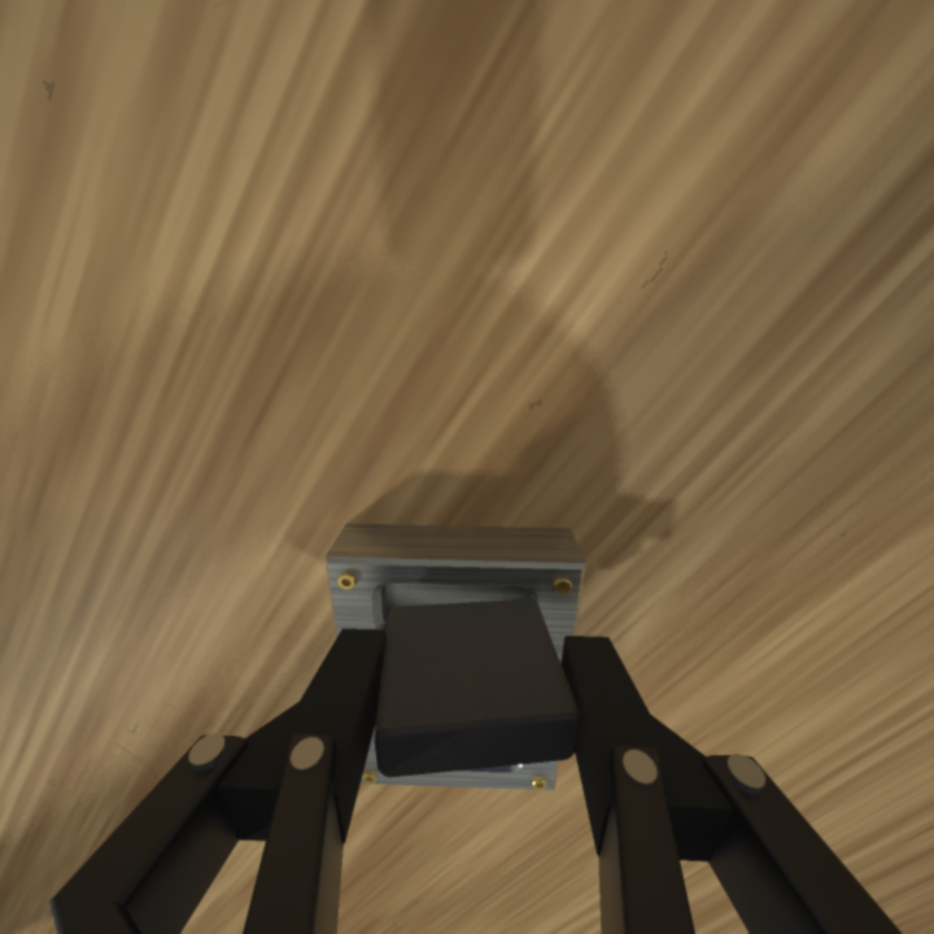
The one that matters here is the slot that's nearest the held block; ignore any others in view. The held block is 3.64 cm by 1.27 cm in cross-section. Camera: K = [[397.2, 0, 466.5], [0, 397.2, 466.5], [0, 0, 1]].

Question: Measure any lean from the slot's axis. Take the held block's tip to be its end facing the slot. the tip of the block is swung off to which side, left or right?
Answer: left
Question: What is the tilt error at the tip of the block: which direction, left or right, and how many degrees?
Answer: Left, 7°
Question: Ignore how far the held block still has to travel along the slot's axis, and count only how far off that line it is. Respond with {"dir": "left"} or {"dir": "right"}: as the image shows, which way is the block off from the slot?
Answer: {"dir": "right"}
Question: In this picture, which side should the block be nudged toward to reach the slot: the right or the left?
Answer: It should be nudged toward the left.
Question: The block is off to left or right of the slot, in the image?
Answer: Right
